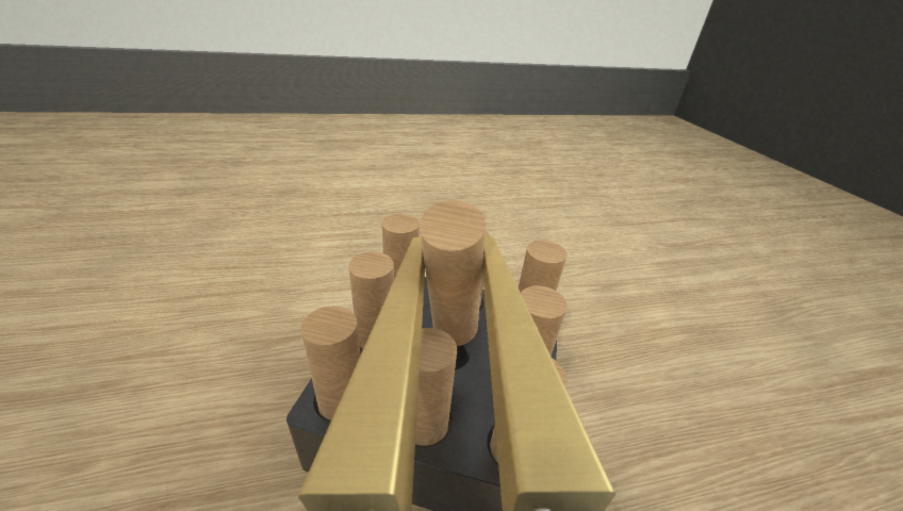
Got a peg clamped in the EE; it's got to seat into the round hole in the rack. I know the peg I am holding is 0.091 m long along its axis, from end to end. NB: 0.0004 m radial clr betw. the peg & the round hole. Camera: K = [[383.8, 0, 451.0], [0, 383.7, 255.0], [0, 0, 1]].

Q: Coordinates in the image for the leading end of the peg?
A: x=455, y=324

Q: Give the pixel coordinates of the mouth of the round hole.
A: x=447, y=351

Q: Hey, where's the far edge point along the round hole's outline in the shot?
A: x=449, y=336

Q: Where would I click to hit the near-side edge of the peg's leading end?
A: x=453, y=345

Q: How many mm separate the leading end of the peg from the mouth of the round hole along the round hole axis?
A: 38 mm

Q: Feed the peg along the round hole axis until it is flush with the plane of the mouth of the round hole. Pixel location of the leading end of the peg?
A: x=451, y=365

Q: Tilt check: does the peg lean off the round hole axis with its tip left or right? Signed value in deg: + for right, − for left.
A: +4

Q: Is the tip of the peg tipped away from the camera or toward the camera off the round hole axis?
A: away

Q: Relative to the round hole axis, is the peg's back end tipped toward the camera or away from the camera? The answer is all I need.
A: toward

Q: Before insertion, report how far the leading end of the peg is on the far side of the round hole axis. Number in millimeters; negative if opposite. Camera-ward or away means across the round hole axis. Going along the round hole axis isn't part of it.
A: -11

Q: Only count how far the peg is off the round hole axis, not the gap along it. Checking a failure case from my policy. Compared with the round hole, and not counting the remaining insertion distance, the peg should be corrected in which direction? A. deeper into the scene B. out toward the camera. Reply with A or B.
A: A
